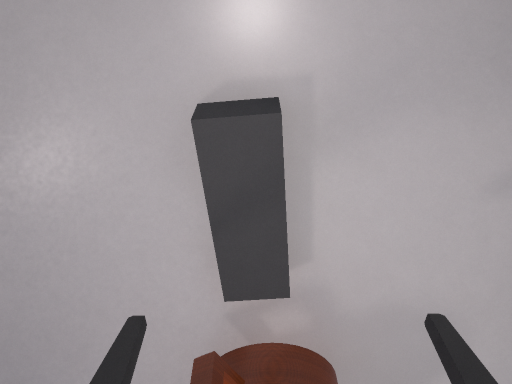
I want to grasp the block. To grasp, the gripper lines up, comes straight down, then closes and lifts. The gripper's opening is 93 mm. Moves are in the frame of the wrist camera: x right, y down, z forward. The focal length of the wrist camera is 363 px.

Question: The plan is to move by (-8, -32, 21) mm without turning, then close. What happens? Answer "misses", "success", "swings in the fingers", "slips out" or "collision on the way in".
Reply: success

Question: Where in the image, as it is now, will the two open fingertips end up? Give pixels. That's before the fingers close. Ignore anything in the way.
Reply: (141, 219) and (379, 217)

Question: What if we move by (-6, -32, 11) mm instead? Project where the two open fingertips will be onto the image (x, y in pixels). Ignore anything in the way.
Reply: (139, 219) and (395, 218)

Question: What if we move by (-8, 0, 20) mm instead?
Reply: (140, 301) and (381, 300)

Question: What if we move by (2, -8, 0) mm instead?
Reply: (151, 296) and (431, 294)

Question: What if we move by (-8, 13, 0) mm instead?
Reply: (122, 360) and (402, 358)

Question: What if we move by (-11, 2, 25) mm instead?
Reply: (137, 303) and (368, 302)
